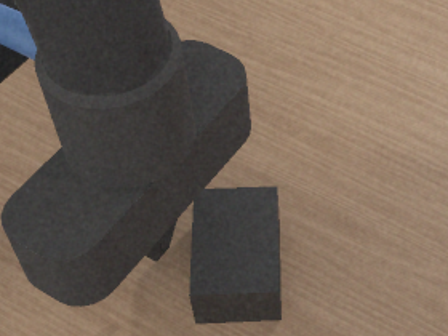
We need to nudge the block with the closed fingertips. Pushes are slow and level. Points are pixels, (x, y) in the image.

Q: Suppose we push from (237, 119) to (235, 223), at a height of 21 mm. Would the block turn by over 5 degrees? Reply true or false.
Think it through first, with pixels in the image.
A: In the image, it goes mostly down.
The center of mass is at (237, 253). Projected to the push's height, it's at (235, 245).
The push's line passes through the center of mass.
Pushing down, through the center of mass, slides it with almost no turn.
Answer: false
